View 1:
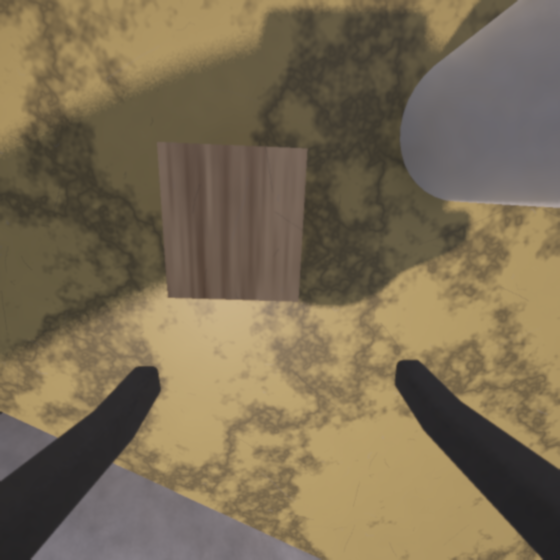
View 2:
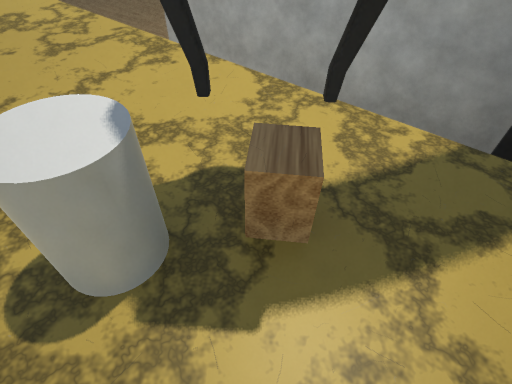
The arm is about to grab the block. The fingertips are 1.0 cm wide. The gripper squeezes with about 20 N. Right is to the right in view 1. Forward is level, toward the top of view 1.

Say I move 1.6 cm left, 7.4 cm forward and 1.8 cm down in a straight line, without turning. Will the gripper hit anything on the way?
No.
